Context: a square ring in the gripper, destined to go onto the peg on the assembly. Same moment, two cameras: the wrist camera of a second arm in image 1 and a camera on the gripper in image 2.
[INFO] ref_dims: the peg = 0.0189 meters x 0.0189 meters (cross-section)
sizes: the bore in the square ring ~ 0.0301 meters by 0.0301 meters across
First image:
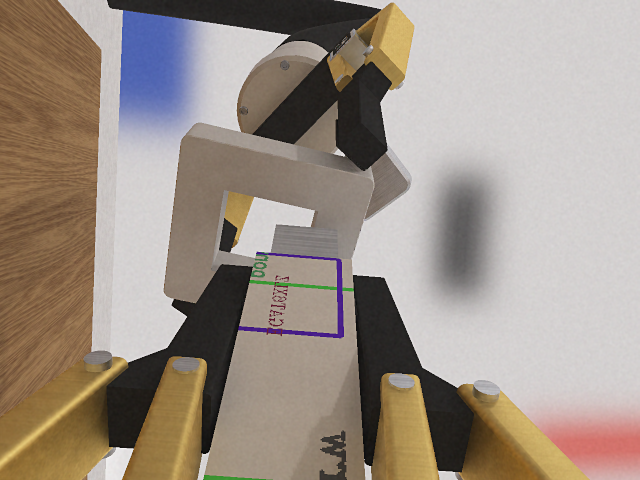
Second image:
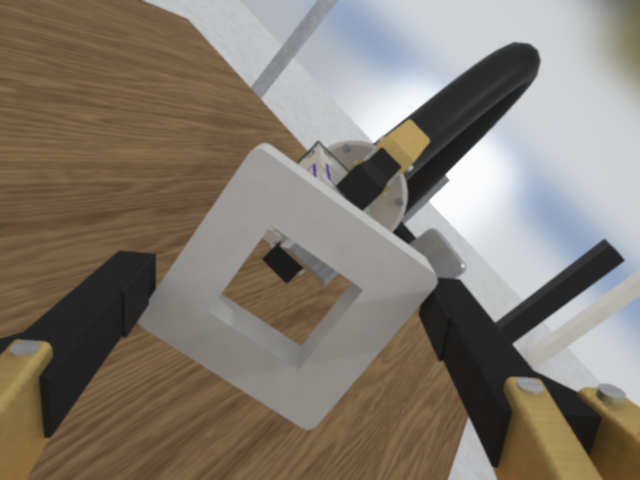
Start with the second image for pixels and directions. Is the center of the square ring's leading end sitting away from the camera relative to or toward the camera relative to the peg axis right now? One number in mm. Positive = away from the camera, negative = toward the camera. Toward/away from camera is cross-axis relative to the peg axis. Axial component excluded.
9.2
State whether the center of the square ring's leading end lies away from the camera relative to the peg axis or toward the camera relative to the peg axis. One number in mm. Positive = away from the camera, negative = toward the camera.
9.2
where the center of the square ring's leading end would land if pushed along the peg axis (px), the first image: (261, 248)
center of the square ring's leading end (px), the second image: (289, 282)
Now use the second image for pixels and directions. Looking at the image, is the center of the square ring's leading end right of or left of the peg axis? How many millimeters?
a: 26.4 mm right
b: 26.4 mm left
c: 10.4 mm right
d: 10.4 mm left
d
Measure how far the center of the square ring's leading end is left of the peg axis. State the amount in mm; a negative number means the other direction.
10.4
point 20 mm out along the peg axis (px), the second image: (326, 273)
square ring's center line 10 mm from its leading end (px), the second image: (286, 295)
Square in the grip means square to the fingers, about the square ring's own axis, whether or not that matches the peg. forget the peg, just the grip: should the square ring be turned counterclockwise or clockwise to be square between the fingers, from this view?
counterclockwise
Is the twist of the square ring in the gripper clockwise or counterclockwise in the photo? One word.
clockwise
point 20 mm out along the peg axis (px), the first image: (307, 219)
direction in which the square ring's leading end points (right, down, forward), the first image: [-0.02, 0.47, -0.88]
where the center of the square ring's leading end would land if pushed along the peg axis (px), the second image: (289, 276)
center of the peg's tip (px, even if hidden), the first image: (304, 249)
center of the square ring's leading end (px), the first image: (262, 241)
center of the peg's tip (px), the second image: (324, 248)
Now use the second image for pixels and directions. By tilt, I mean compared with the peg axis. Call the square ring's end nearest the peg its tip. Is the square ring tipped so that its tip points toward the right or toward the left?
Its tip points toward the right.
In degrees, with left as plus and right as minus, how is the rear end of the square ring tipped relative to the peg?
+2°
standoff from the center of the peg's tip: 4.3 mm
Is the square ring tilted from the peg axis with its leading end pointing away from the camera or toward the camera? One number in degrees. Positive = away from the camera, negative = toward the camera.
2
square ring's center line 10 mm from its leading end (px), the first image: (266, 228)
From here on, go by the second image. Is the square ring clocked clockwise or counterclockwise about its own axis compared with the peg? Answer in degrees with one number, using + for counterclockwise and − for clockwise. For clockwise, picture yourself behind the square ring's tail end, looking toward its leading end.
9
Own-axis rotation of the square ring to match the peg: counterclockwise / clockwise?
clockwise
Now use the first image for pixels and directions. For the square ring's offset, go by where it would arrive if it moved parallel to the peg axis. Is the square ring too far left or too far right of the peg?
left
